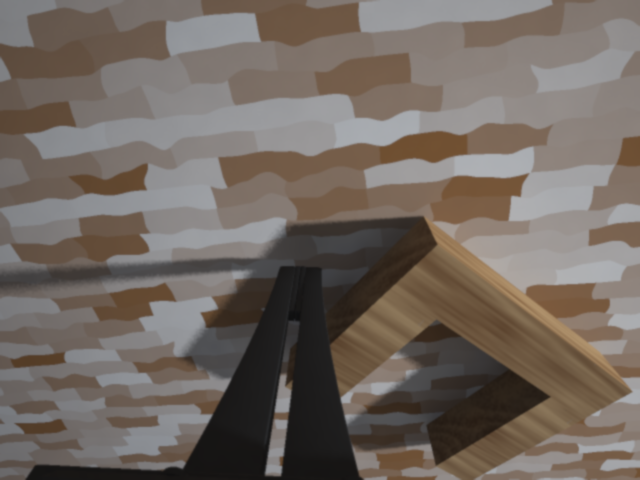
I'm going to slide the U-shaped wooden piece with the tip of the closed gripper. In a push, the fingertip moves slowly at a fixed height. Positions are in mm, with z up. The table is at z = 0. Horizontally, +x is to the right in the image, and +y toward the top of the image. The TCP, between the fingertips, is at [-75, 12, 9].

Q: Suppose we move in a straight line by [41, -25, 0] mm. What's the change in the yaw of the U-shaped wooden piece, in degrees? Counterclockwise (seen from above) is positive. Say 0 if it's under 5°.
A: 0

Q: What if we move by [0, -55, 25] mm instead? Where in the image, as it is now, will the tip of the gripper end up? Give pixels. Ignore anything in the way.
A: [299, 408]

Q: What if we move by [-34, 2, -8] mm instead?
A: [226, 254]

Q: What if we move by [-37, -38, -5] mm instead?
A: [228, 327]

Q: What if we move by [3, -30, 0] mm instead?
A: [308, 324]

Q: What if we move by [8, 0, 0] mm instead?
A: [320, 270]

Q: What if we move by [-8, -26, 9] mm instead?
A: [281, 331]

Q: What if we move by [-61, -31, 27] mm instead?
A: [148, 368]
